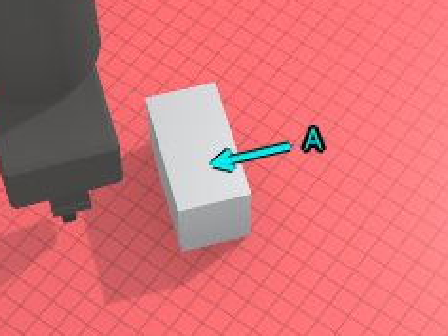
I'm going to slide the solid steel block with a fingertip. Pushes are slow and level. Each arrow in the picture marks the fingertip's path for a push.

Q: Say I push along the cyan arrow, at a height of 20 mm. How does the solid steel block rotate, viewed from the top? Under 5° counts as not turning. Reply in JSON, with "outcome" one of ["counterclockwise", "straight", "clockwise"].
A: {"outcome": "straight"}
